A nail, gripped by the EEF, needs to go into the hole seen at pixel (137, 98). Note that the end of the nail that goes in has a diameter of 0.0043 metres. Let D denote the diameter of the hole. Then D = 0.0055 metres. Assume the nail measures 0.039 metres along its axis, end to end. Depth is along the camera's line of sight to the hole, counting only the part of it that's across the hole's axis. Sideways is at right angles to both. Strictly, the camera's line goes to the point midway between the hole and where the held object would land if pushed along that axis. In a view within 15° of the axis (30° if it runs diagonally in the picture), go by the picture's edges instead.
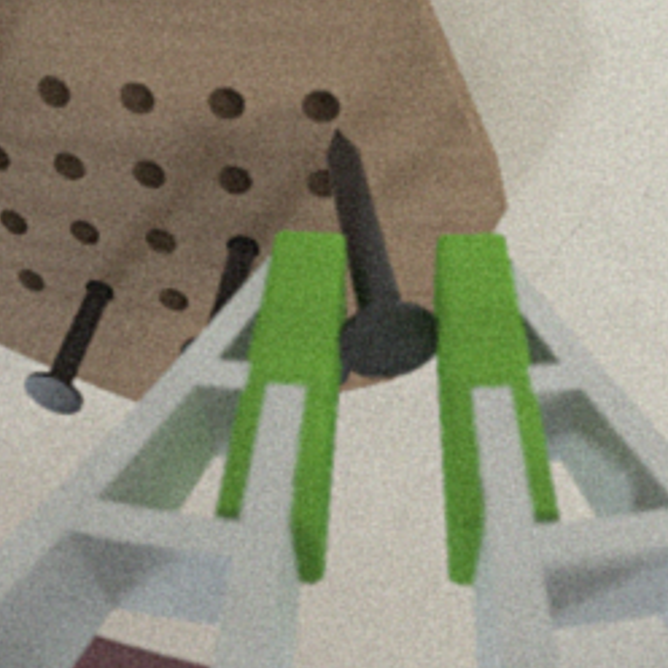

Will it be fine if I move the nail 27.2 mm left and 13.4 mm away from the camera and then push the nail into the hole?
Not yet. Tilt the nail's back end 10° left and 5° away from the camera, pivoting on its tip. Then make that move, and guide it straight in.
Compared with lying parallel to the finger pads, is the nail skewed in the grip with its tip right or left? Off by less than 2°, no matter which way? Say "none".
left
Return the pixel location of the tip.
(336, 130)
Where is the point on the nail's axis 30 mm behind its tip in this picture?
(374, 284)
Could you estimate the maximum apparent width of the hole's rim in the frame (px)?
38 px
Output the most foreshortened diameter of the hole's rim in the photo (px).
30 px
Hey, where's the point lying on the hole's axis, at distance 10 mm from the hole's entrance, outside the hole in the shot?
(115, 133)
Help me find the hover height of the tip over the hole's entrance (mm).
9.6 mm
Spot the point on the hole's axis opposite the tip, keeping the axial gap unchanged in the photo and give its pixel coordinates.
(116, 132)
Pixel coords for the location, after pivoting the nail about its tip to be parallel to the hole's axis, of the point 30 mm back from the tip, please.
(316, 289)
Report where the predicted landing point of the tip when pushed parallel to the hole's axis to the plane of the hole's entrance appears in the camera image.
(341, 95)
